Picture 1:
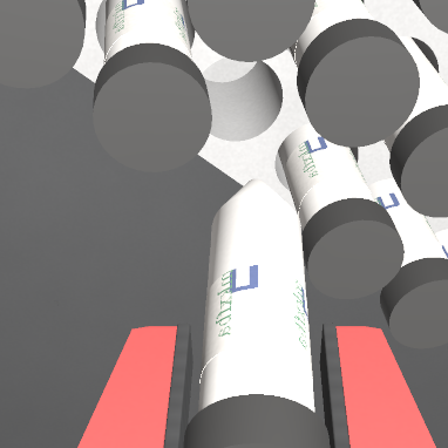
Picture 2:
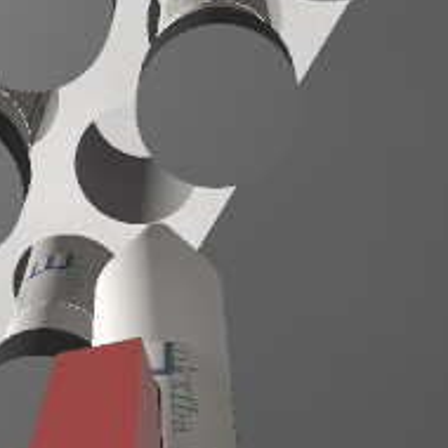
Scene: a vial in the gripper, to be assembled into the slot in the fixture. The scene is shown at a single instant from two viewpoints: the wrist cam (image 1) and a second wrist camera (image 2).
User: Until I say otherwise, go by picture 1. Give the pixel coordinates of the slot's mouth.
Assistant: (237, 100)
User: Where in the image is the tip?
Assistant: (256, 187)
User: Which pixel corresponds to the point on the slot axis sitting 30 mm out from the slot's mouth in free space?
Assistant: (259, 180)
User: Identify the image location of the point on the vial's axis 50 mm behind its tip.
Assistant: (256, 403)
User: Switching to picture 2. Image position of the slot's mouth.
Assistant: (136, 166)
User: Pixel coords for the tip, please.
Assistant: (157, 235)
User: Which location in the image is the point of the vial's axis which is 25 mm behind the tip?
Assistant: (159, 361)
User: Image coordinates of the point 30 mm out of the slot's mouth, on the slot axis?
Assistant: (124, 256)
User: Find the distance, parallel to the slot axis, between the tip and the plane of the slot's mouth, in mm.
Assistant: 26 mm
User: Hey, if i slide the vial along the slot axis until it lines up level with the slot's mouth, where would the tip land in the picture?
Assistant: (163, 159)
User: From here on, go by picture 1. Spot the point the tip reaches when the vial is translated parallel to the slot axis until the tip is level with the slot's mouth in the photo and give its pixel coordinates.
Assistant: (238, 118)
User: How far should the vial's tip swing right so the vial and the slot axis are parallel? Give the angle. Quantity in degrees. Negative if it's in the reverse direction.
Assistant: -8
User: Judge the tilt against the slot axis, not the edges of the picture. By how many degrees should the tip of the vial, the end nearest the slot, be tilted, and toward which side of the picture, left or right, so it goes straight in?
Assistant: 8° to the left
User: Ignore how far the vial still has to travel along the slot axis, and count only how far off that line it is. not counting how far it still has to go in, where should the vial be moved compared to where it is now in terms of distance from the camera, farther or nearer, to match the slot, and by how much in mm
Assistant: nearer, 4 mm
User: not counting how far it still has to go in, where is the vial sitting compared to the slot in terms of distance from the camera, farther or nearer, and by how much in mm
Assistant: farther, 4 mm
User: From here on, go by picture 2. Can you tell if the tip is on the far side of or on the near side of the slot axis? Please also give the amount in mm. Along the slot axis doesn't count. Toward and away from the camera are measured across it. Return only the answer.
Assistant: Near side, 1 mm
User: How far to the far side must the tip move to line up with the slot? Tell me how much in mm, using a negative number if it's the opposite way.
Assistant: 1
